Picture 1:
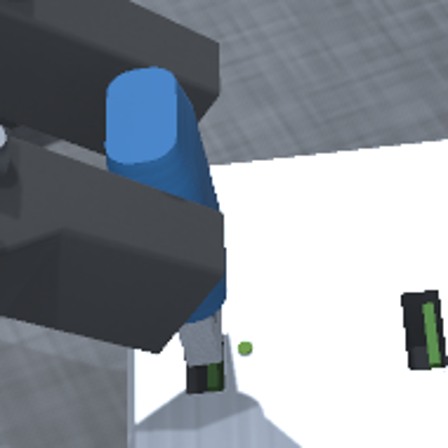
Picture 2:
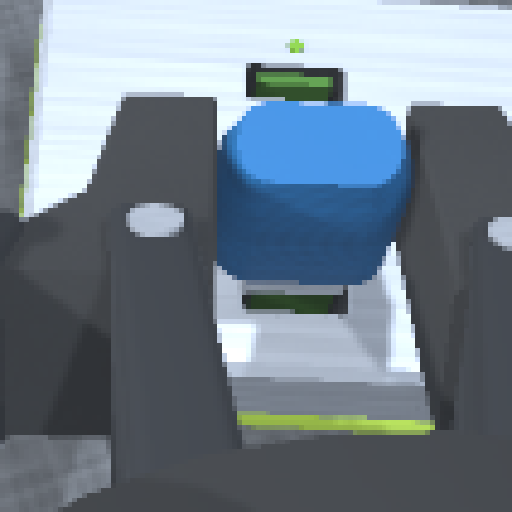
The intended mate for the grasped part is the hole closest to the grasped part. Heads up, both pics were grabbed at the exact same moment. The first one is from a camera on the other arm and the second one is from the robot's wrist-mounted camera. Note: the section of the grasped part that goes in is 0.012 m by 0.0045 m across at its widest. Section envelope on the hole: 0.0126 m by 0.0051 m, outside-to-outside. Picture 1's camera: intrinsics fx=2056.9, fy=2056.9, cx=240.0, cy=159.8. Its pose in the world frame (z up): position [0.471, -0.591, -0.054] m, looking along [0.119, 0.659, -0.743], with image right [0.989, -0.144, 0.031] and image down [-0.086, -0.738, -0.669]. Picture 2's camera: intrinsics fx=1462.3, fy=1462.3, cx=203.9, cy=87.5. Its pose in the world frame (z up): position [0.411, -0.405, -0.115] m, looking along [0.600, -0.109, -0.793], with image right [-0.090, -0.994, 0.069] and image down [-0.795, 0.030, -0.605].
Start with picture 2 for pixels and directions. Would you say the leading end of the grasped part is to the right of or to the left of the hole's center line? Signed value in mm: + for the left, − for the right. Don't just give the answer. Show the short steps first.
Tip at (290, 275), hole at (295, 292)
Gap along the axis ≈ 3.8 mm
Pushed straight in, it lands at (287, 287)
Its miss has a component of 9.8 px to the left
Scale that way ≈ 8.42 px/mm
Offset = 9.8 / 8.42 = 1.2 mm
Final answer: 1.2
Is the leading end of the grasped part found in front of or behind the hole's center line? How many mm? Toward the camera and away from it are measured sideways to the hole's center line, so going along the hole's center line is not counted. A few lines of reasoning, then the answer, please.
Picture 2: tip at (290, 275), hole at (295, 292)
Picture 1: tip at (204, 328), hole at (204, 353)
Let g be the gap along the axis, d the offset away from picture 2's camera, and s the offset to the right in picture 2
s ≈ -1.2 mm
In picture 2 it looks 1.7 mm out along the axis: 0.37 g + 0.93 d + 0.01 s = 1.7
In picture 1 it looks 3.0 mm out along the axis: 0.6 g - 0.36 d - 0.71 s = 3.0
Solving: g = 3.8 mm, d = 0.3 mm
Final answer: Behind, 0.3 mm
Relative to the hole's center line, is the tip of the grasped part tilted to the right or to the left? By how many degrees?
Right, 2 degrees
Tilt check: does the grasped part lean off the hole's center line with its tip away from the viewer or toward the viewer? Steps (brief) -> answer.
Tip at (290, 275)
30 mm back along its center line: (312, 179)
If it were straight, that would be at (325, 167)
The difference has a component of 15.4 px toward the viewer
At about 9.08 px/mm, that's 15.4 / 9.08 = 1.7 mm
Its back end leans asin(1.7 / 30) = 3° that way, so its tip points away from the viewer
Final answer: Away
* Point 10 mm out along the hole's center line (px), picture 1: (192, 306)
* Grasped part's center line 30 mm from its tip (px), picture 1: (157, 168)
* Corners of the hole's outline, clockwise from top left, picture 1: (183, 316), (222, 312), (225, 391), (185, 395)
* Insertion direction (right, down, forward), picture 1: [0.13, 0.66, 0.74]
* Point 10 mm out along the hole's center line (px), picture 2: (305, 261)
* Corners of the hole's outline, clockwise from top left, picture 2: (243, 269), (347, 275), (348, 315), (242, 310)
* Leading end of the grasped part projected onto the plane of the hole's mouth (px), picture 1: (208, 346)
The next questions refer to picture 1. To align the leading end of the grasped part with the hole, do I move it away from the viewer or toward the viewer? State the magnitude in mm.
Toward, 0.9 mm
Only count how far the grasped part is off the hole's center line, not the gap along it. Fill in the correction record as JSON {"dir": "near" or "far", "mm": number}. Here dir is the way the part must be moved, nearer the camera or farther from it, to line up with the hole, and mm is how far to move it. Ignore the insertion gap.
{"dir": "near", "mm": 0.9}
